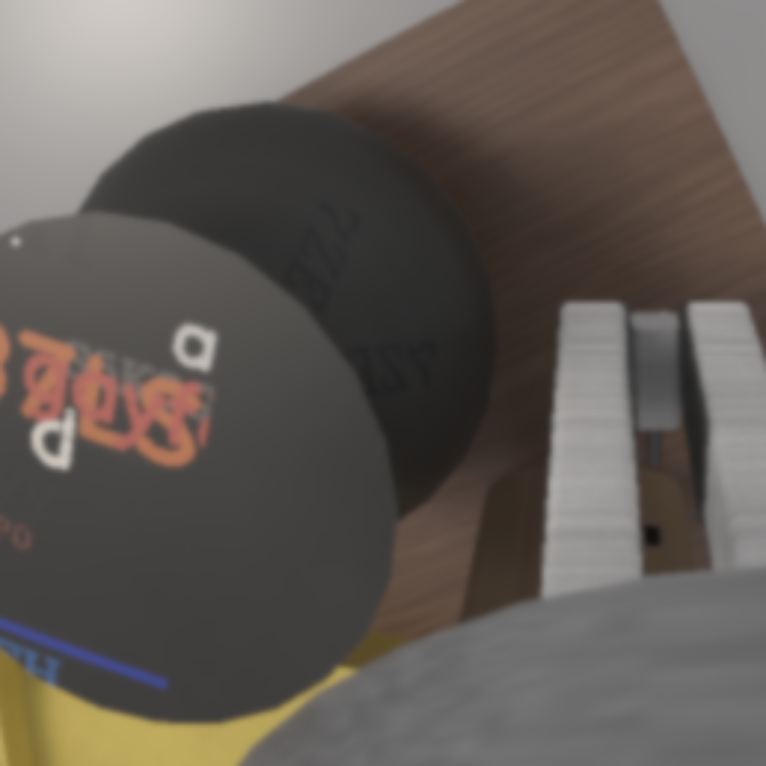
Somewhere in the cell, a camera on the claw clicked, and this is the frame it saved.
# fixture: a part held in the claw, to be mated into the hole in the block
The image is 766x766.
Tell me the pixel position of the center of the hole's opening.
(652, 535)

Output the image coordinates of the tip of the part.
(653, 457)

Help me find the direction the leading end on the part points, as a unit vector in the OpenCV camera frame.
[0.01, 0.97, 0.26]

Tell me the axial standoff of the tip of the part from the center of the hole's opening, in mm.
14.8

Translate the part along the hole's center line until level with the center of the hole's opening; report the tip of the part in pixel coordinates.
(652, 535)

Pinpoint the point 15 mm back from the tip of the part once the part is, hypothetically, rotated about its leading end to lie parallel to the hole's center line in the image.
(654, 373)

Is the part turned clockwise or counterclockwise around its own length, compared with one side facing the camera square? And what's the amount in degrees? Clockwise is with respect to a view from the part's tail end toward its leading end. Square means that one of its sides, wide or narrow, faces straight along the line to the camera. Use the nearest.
Unclear from this view: somewhere between 20° clockwise and 8° counterclockwise. A closer look or another angle would help.

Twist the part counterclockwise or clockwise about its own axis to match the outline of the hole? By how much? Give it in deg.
Unclear from this view: somewhere between 11° clockwise and 17° counterclockwise. I'd look again from closer, or from another side.
